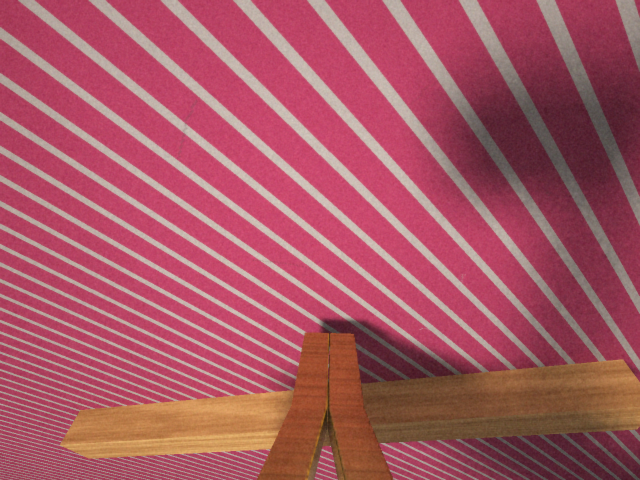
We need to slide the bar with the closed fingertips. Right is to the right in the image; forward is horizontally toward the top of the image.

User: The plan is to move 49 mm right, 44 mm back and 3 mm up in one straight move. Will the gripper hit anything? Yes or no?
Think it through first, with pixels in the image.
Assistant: Path of the gripper's tip: (329, 347) to (439, 414)
Height above the table: 10 mm to 13 mm
After 44 mm, a finger hits the bar at (427, 420).
Answer: Yes

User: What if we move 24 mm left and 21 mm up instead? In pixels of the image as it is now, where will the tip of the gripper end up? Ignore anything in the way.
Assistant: (250, 405)
